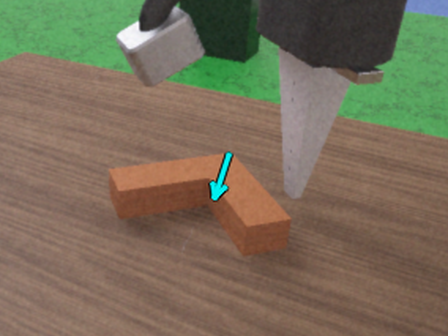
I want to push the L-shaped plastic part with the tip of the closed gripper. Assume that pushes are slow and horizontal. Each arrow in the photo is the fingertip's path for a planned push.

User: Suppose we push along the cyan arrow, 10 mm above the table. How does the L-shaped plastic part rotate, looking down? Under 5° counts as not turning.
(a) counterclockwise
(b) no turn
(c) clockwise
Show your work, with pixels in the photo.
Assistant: The push goes from (229, 154) to (214, 197).
In the photo, it goes mostly down.
The center of mass is at (203, 194).
The push's line passes right of the center of mass.
Pushing down, right of the center of mass, turns it clockwise.
Answer: c
